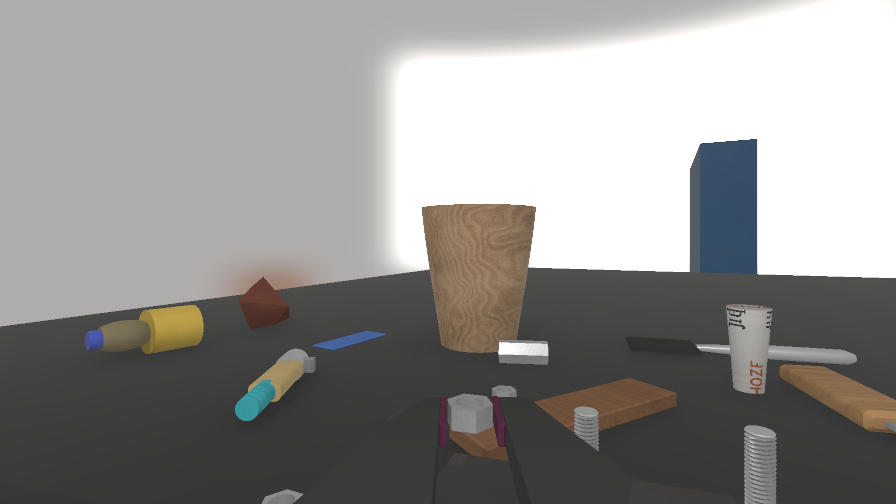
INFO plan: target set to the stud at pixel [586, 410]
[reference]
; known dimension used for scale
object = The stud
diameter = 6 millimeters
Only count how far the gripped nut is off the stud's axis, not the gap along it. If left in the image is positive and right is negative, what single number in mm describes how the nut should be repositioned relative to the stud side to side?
-27.3 mm
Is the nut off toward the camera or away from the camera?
toward the camera
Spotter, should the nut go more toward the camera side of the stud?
No
